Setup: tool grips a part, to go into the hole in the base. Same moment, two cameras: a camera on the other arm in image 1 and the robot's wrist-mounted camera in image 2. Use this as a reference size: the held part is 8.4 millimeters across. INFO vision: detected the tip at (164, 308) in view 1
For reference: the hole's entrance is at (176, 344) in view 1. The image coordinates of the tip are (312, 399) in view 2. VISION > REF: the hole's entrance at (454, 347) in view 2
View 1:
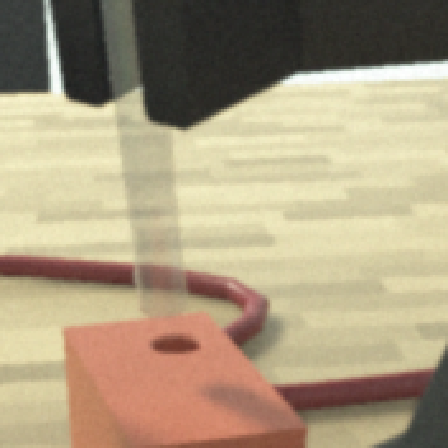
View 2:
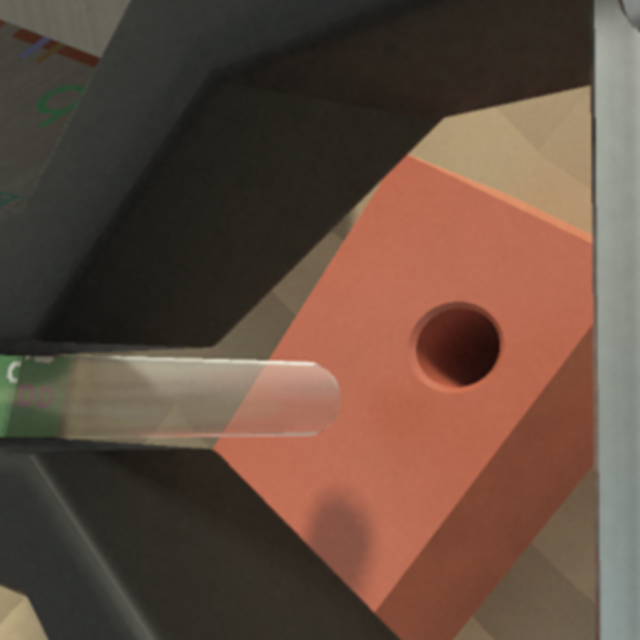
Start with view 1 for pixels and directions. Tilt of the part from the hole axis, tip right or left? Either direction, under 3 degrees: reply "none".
right
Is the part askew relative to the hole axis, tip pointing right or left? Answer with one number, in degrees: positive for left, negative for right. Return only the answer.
-4
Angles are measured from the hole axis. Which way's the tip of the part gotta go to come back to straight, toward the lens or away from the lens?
Toward
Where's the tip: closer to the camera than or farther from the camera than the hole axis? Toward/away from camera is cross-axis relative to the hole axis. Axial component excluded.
closer
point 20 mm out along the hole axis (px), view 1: (173, 233)
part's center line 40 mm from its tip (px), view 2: (22, 396)
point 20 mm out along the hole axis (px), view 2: (361, 327)
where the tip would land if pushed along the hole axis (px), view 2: (361, 405)
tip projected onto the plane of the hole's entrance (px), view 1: (165, 368)
